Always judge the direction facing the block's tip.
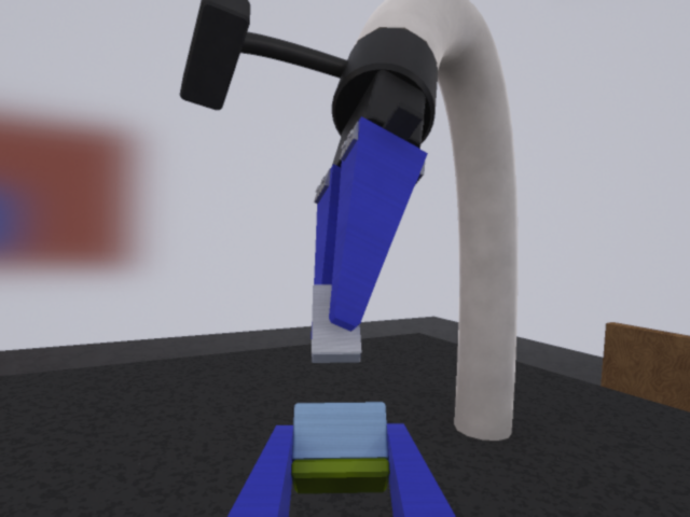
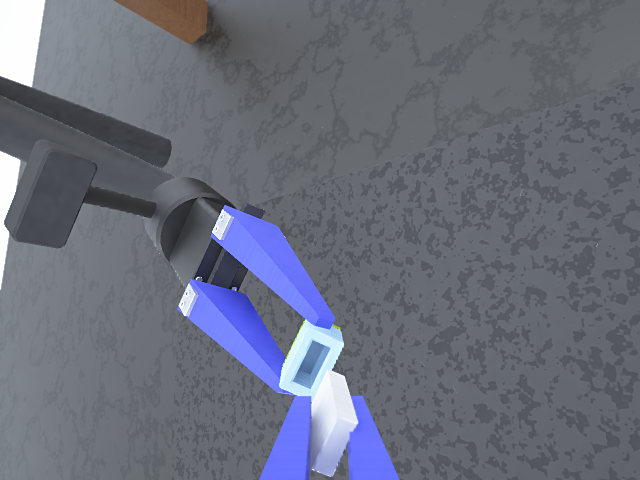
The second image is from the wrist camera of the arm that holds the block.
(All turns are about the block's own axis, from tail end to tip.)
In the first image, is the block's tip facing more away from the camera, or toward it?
toward
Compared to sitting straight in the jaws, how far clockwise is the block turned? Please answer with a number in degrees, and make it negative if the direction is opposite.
-25
